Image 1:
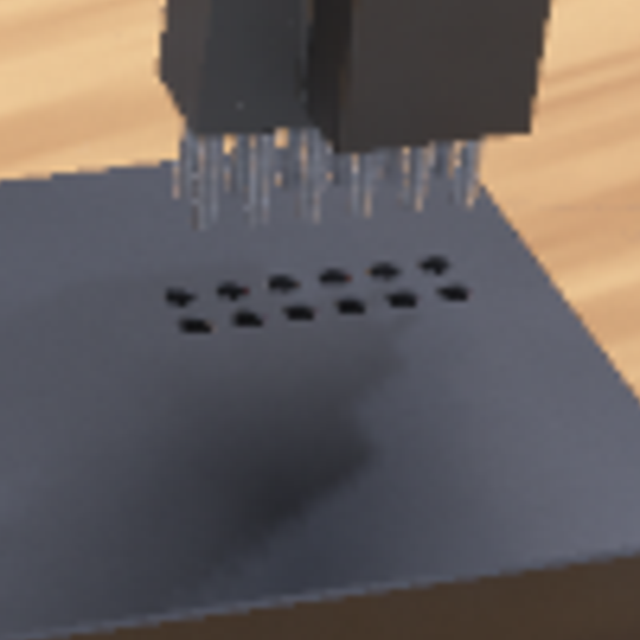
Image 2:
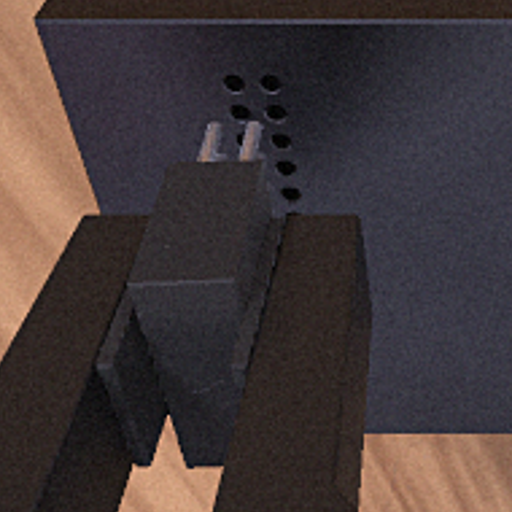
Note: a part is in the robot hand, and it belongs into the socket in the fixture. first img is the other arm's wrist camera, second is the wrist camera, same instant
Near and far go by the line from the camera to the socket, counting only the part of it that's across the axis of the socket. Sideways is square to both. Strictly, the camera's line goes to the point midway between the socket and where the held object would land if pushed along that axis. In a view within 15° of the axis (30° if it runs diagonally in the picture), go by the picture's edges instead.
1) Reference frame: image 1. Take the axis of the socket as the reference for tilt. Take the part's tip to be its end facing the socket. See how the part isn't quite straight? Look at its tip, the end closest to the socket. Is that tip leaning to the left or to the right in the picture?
Left
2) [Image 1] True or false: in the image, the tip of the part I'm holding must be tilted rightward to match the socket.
True
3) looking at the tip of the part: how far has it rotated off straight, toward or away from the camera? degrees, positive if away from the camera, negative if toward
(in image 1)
+2°
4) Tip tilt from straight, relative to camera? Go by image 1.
2° away from the camera.
